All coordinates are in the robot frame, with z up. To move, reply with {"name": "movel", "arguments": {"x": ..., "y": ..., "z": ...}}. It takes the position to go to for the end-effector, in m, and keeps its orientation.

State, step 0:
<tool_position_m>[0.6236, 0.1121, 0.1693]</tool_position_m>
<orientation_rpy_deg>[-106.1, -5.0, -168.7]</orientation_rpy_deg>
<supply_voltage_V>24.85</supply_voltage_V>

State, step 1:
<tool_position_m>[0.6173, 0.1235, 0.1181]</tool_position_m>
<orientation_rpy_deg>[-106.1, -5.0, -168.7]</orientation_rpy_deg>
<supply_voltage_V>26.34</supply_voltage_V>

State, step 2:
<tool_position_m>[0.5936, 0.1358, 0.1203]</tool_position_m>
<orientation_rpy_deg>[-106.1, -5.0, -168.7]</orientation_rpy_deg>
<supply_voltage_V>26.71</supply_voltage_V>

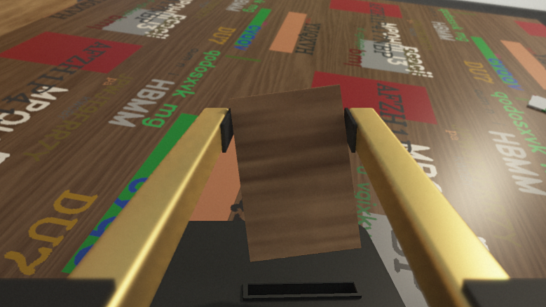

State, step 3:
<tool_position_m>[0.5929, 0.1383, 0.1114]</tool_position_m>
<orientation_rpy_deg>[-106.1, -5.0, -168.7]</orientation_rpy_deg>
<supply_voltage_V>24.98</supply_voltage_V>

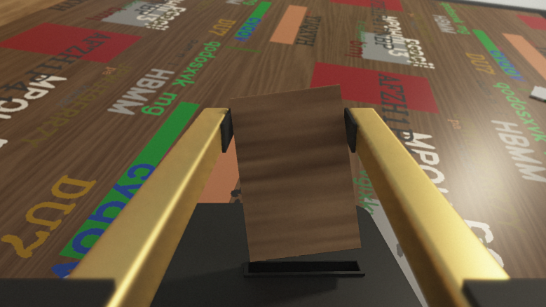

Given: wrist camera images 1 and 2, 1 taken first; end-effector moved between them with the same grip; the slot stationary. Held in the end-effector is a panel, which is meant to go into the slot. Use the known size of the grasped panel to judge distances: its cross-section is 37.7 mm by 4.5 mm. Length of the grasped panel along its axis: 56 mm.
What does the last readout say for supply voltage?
24.98 V

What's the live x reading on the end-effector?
0.5929
